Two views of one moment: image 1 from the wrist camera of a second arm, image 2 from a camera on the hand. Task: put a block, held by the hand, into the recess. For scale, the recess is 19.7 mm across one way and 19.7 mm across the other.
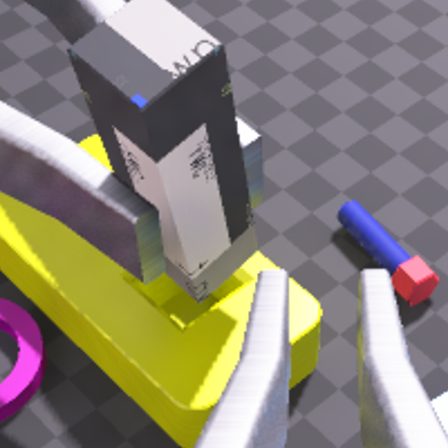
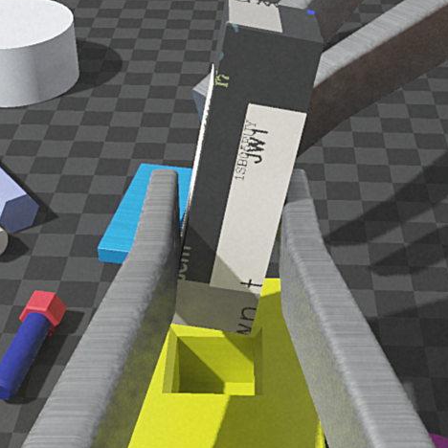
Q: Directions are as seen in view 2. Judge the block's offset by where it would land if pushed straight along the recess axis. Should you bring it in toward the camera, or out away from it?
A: In toward the camera
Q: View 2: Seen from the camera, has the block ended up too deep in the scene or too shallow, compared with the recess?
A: Too deep
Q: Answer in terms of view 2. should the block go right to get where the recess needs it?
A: yes
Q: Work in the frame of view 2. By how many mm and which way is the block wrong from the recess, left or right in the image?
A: 0.8 mm left
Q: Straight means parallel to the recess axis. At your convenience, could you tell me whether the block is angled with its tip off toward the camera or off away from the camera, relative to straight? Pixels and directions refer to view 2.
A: Toward
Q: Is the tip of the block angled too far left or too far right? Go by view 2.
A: Too far left
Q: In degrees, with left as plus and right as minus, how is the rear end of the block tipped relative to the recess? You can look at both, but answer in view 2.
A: -11°
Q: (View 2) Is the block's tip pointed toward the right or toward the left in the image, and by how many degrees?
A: Toward the left, 11°
